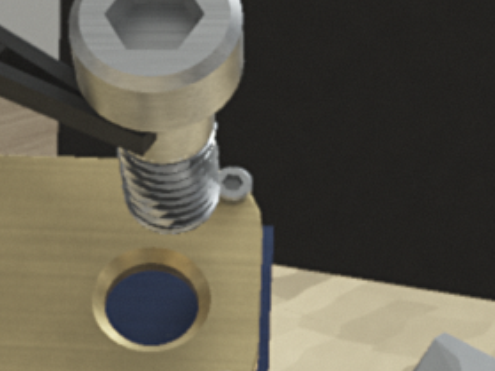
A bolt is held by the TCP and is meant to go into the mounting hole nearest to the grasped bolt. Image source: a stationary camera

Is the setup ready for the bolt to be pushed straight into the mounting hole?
No. Tilt the bolt's rear end 3° right, pivoting on its tip. Move the bolt 4 mm left and 10 mm towards the camera. Then push it straight in.
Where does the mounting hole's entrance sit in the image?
(151, 298)
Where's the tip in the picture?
(172, 195)
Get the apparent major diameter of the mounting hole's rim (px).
95
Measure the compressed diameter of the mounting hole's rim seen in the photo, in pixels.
83
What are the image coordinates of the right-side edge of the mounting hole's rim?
(199, 297)
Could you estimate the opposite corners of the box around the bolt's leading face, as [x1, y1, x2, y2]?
[128, 159, 215, 233]
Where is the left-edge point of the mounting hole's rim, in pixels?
(103, 299)
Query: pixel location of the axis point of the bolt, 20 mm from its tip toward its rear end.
(165, 127)
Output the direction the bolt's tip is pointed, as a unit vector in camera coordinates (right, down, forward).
[0.10, 0.48, 0.87]
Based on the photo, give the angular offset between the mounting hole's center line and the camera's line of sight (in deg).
29
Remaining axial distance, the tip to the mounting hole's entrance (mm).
17 mm
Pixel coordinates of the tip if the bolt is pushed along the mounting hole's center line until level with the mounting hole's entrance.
(172, 246)
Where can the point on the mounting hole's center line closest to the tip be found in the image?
(150, 249)
